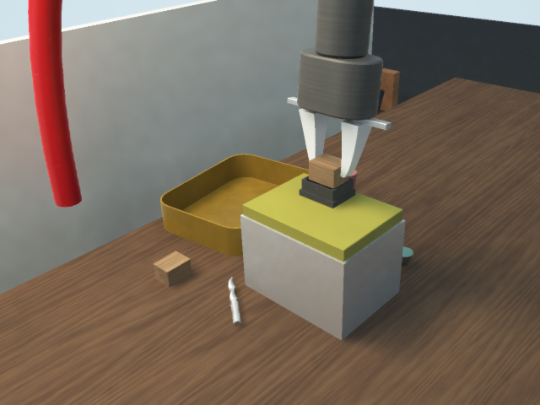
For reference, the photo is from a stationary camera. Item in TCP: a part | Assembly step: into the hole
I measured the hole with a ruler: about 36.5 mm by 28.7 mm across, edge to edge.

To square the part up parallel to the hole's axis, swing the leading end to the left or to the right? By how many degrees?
0°

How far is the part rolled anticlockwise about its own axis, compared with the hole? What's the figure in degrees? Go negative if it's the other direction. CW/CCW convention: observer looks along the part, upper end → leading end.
0

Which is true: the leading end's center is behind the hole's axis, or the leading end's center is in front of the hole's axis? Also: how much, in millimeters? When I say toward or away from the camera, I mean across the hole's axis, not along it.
Can't tell exactly from this view: somewhere between 10.0 mm in front and 1.0 mm behind. I'd look again from closer, or from another side.

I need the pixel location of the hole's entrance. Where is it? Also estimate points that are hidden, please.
[327, 179]

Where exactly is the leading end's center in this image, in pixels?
[329, 179]

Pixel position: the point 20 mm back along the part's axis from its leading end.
[329, 162]

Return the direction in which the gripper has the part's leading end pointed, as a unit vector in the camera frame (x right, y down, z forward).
[0.04, 0.87, 0.48]

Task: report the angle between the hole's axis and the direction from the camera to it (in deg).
63°

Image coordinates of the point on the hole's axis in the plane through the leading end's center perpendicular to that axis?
[327, 179]

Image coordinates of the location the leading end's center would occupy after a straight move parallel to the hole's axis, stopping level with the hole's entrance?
[329, 179]
